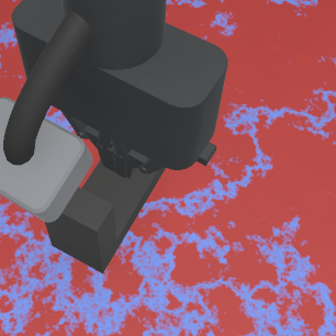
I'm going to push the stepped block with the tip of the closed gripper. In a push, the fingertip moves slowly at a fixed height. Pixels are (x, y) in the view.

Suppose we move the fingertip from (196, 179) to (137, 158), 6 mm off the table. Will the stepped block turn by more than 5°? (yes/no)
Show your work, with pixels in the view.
In the view, it goes mostly left.
The center of mass is at (99, 207). Projected to the push's height, it's at (100, 217).
The push's line passes above the center of mass.
Pushing left, above the center of mass, turns it counterclockwise.
Answer: yes
